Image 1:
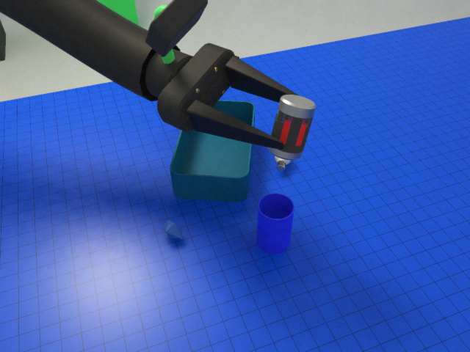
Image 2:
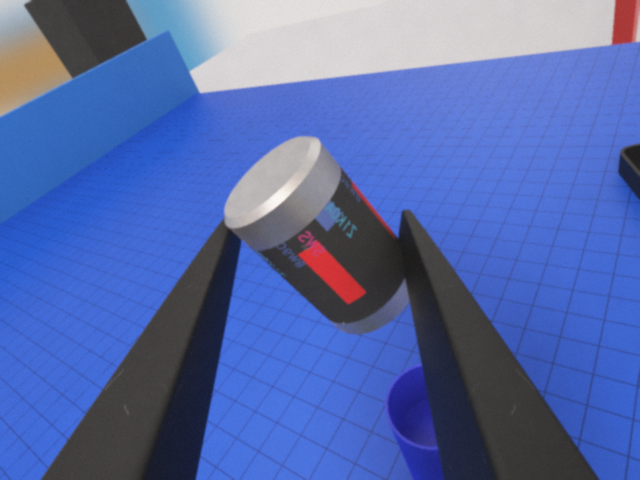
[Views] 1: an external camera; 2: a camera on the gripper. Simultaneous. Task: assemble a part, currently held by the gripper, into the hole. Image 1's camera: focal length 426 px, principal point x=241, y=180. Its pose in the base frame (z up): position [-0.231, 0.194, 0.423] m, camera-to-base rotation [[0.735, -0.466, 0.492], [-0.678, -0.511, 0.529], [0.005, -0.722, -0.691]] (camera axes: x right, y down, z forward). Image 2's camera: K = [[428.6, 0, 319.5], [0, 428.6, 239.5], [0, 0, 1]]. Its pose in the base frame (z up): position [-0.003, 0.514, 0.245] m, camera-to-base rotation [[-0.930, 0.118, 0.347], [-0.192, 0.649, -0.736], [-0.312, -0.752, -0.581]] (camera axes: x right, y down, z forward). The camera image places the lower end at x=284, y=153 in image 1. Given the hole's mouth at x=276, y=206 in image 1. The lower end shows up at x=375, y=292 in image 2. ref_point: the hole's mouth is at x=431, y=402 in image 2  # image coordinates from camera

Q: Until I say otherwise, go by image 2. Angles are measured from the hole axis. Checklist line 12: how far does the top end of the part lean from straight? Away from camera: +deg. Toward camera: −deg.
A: 2°
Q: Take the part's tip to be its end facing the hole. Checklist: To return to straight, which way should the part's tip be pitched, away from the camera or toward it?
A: The tip should be pitched 2° away from the camera.
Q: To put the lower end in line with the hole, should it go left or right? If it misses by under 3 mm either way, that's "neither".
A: Right
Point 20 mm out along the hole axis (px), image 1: x=277, y=193
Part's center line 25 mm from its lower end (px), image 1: x=290, y=130
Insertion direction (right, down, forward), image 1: [0.00, 0.72, 0.69]
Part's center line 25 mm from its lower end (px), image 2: x=333, y=247
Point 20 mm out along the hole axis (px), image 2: x=423, y=377
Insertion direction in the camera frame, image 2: [0.31, 0.75, 0.58]
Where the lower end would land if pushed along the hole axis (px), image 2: x=414, y=405
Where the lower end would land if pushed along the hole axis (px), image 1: x=279, y=202
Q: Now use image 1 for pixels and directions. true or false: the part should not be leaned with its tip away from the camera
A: false
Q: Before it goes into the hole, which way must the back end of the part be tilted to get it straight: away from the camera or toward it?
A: The back end must be tilted 17° toward the camera.
